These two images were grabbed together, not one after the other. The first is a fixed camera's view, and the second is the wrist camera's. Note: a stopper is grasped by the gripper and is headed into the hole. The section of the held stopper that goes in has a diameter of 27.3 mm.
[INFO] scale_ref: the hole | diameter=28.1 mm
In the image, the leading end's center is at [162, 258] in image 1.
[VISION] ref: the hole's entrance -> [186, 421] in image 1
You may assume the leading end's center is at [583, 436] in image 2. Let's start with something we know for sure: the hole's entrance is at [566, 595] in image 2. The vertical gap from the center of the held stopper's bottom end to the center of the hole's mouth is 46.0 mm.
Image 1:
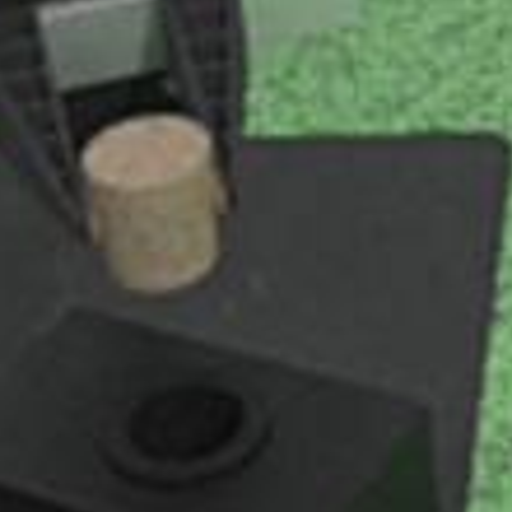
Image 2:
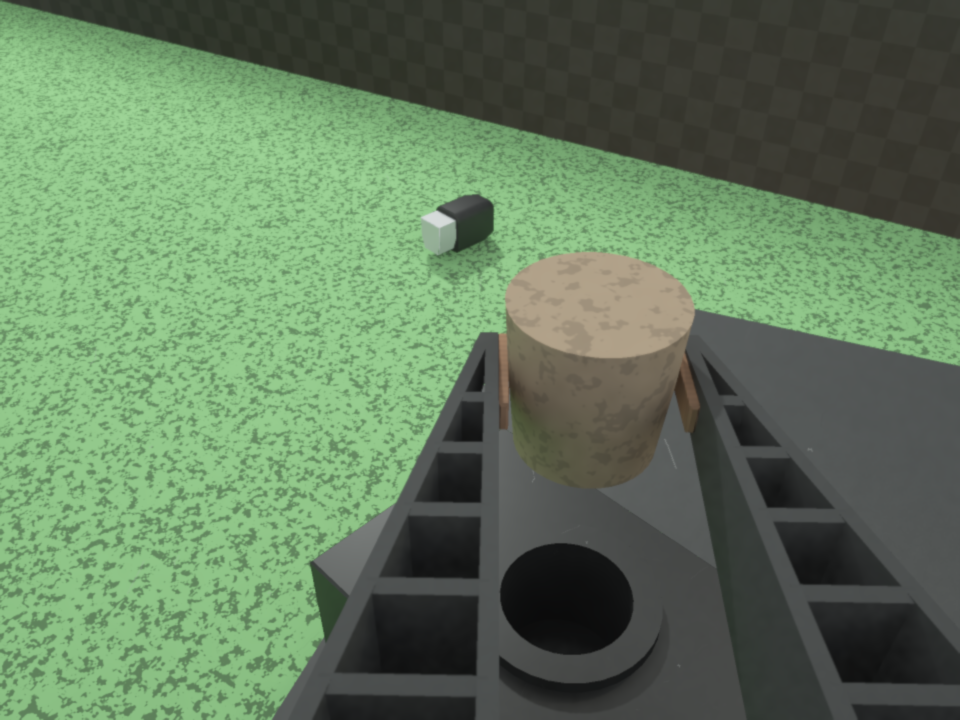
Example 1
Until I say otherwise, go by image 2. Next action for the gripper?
It's lined up and straight, so slide it straight in.
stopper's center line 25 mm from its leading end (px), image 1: [148, 165]
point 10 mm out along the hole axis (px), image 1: [181, 387]
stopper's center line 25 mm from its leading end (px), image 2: [596, 320]
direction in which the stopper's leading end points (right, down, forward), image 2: [0.00, 0.78, 0.62]
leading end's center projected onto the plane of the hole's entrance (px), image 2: [566, 596]
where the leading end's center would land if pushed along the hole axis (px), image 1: [186, 421]

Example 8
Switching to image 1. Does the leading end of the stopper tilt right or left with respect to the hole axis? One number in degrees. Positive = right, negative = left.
0
